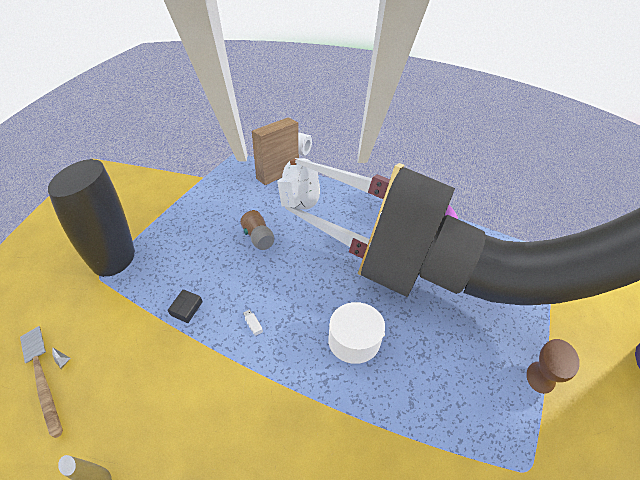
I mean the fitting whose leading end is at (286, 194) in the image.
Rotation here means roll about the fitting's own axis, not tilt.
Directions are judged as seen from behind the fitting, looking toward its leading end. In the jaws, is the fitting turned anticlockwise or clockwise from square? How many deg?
Clockwise, 19 degrees

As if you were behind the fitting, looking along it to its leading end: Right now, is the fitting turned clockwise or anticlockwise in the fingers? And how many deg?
Clockwise, 19 degrees

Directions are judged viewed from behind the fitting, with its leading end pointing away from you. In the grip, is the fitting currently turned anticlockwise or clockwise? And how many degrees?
Clockwise, 19 degrees
